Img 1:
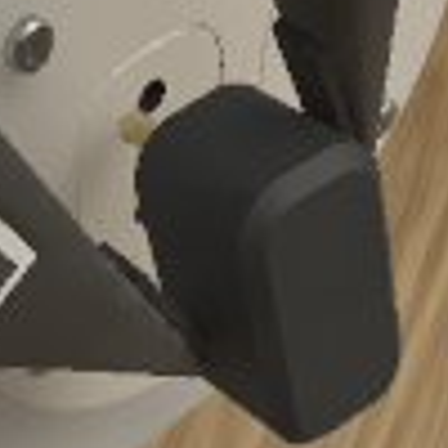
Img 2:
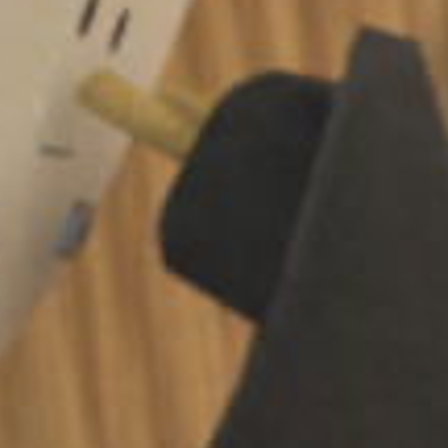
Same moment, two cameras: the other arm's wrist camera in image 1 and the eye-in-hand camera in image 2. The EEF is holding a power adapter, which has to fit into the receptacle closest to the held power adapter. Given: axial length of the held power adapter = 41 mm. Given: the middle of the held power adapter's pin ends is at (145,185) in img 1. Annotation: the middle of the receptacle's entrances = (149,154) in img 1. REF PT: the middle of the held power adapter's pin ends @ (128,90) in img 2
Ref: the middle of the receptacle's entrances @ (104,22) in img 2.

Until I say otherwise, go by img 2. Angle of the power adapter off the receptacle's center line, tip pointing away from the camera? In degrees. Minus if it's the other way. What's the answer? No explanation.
14
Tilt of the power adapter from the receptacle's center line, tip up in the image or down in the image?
up
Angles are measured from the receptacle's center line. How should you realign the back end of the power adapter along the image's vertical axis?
Tilt it up
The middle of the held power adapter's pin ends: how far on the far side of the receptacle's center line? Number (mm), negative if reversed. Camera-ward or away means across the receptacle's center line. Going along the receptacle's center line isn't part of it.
-1.2
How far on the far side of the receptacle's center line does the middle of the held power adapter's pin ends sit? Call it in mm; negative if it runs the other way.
-1.2
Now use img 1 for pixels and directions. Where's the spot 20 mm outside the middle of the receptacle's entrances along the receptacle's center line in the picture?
(254,226)
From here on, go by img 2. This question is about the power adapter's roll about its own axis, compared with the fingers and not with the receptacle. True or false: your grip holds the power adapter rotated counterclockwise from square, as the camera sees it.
False
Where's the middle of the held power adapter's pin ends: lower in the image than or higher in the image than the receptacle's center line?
lower
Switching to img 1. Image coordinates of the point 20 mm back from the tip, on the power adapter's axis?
(232,242)
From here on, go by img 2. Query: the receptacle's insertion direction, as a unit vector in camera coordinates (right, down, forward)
[-0.95, -0.32, 0.03]
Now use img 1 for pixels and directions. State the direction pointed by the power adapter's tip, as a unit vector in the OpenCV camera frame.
[-0.58, -0.54, 0.61]
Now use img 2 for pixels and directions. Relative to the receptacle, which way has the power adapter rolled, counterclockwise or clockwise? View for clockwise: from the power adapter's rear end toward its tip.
counterclockwise
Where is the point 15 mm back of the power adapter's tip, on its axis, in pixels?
(247,158)
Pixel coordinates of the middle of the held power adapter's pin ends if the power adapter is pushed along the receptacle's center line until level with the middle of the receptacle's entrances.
(83,74)
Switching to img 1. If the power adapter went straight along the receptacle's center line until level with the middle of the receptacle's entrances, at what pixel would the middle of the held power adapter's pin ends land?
(120,167)
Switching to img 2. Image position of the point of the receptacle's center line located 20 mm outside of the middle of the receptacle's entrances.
(285,83)
